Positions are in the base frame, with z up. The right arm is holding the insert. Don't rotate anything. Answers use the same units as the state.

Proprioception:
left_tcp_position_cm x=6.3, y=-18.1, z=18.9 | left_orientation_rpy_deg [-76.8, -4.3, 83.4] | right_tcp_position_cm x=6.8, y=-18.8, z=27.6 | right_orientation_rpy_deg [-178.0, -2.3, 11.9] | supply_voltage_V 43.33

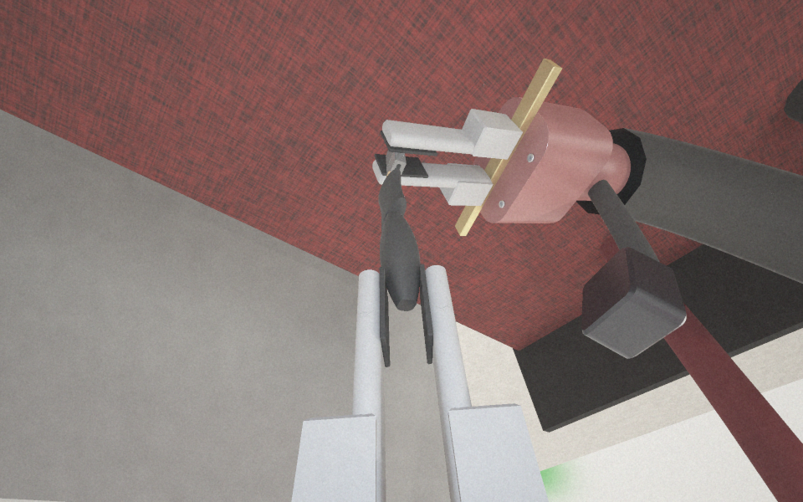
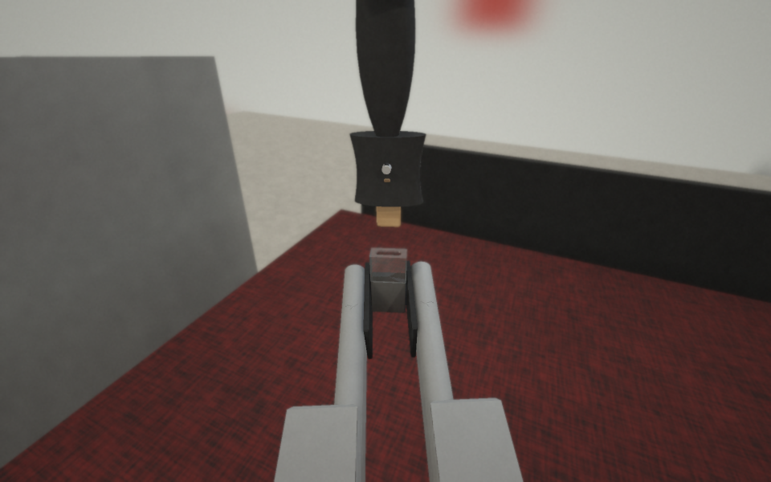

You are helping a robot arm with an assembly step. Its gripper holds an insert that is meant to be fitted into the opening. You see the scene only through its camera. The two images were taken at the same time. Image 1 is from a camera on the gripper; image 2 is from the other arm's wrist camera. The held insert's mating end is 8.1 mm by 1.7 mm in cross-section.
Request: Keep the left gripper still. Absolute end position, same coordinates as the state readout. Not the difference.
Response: x=6.3, y=-18.1, z=18.9
